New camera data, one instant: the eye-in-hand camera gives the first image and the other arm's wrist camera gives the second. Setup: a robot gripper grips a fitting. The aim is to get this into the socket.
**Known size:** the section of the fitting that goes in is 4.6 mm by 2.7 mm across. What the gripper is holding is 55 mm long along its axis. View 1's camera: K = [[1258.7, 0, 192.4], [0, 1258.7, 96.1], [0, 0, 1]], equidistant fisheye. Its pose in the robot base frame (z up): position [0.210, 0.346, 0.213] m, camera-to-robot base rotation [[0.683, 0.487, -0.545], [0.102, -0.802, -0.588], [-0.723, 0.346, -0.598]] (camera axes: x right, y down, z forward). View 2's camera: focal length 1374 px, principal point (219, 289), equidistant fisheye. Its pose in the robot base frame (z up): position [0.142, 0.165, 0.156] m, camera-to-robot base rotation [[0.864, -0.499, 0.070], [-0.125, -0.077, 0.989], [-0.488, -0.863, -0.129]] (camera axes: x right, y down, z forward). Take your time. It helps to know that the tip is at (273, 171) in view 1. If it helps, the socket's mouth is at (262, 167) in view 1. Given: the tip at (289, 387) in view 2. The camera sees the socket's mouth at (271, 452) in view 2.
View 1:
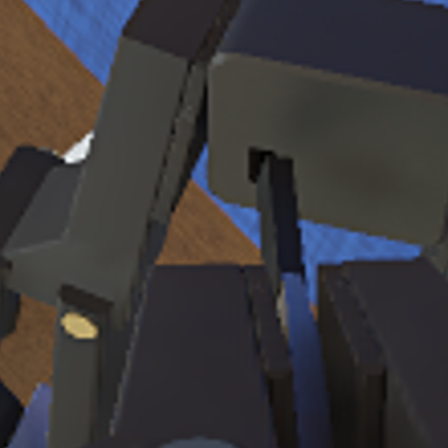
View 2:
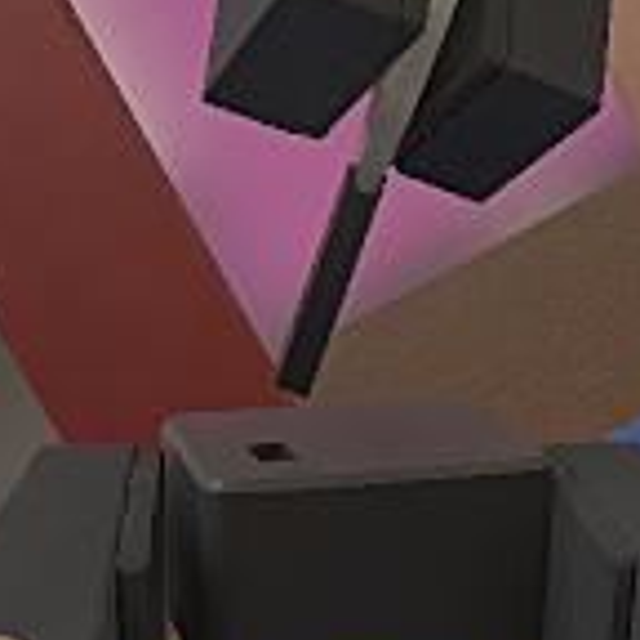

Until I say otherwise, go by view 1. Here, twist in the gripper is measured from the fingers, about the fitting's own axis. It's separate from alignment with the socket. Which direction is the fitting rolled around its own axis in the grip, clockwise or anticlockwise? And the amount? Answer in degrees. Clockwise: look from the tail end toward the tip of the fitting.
Unclear from this view: probably between 26° clockwise and 5° anticlockwise. A closer look or another angle would help.
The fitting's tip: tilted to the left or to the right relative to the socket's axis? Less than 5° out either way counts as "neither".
left
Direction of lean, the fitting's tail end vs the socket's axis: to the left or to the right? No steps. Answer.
right
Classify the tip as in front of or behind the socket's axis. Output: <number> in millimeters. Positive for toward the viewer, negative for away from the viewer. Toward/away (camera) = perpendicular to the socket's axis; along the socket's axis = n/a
+3.9
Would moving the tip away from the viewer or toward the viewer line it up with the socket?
away
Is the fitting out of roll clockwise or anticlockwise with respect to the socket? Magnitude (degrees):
Unclear from this view: somewhere between 33° clockwise and 3° clockwise. A closer look or another angle would help.
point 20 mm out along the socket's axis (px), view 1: (203, 301)
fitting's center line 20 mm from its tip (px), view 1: (289, 326)
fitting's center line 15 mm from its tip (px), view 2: (357, 198)
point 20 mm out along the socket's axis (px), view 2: (271, 178)
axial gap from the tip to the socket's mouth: 4.0 mm
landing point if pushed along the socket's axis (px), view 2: (289, 438)
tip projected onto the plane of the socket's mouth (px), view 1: (283, 147)
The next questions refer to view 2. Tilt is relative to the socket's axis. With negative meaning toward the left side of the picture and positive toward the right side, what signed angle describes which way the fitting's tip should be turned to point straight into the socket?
+20°
